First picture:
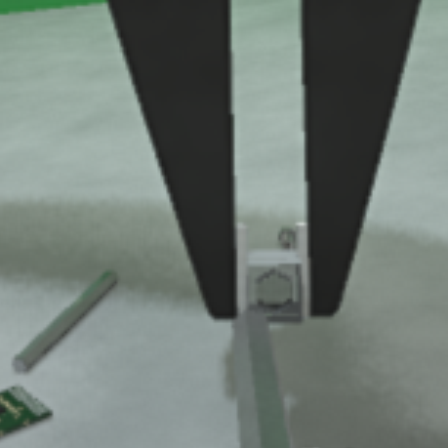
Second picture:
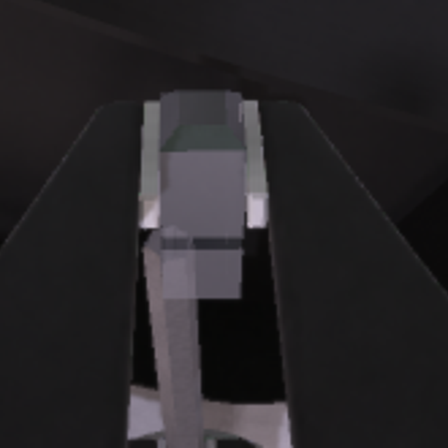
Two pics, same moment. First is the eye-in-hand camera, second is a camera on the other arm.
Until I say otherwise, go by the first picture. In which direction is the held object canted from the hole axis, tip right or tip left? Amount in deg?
2 deg left

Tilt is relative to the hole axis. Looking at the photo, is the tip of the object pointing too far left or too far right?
It's pointing too far left.
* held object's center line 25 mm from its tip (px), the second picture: x=177, y=351
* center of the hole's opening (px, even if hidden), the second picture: x=200, y=268
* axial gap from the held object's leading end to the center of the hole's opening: 0 mm
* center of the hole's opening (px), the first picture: x=275, y=294
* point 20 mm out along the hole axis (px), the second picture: x=199, y=369

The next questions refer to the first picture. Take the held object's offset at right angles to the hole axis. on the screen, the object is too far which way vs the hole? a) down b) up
a

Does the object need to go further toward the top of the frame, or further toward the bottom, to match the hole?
Further toward the top

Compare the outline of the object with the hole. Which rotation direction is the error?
Counterclockwise
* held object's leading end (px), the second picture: x=167, y=241
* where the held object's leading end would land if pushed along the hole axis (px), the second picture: x=167, y=239
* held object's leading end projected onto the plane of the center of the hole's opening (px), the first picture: x=251, y=325
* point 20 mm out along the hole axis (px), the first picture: x=278, y=314
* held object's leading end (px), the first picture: x=251, y=326

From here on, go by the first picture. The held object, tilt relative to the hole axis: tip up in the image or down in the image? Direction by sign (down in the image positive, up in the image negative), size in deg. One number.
-5

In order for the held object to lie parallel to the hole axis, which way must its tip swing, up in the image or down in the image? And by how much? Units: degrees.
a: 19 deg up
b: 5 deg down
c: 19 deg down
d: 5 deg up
b
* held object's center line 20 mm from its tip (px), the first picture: x=256, y=364

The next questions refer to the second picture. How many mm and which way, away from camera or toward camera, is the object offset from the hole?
5 mm away from the camera.
